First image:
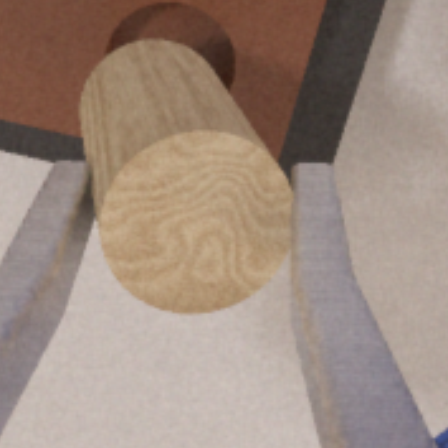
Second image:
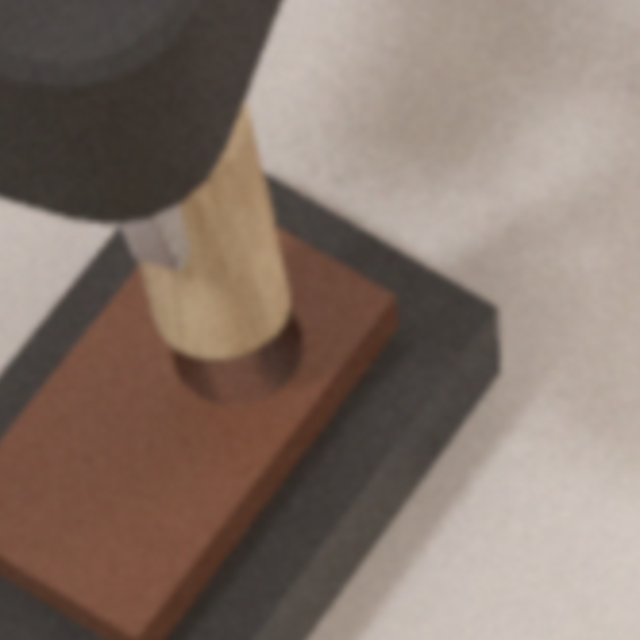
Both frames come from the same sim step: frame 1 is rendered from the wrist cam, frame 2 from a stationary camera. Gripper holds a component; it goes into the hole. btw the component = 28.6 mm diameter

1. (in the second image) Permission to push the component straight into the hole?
No. Tilt the component's rear end 13.0° closer to the camera, pivoting on its tip. Shift the component 1 mm right and 2 mm farther from the camera. Then slide it straight in.
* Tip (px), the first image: (152, 110)
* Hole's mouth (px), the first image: (169, 65)
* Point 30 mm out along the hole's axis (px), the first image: (161, 124)
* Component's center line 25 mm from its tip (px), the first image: (169, 154)
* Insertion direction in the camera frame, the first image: [-0.09, -0.42, 0.90]
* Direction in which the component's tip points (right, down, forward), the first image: [-0.28, -0.29, 0.91]
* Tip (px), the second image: (222, 305)
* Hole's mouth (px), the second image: (237, 346)
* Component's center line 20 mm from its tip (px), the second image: (207, 244)
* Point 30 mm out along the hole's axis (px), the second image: (222, 283)
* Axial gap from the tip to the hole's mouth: 24 mm
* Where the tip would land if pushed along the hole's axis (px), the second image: (233, 354)
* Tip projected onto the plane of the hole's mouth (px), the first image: (159, 65)
